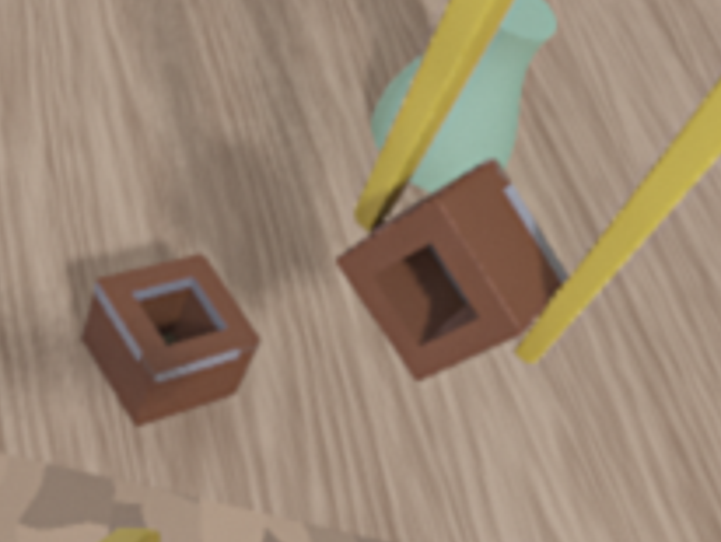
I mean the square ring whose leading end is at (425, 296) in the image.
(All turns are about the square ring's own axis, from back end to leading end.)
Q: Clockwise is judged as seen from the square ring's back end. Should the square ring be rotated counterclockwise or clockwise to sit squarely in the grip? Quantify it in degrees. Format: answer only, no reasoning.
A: Clockwise, 22°
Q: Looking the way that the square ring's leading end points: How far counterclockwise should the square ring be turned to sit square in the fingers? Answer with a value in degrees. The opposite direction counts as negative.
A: -22
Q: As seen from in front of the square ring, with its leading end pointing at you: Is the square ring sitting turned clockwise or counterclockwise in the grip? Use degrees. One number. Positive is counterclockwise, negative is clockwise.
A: -22
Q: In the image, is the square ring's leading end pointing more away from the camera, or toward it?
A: Toward
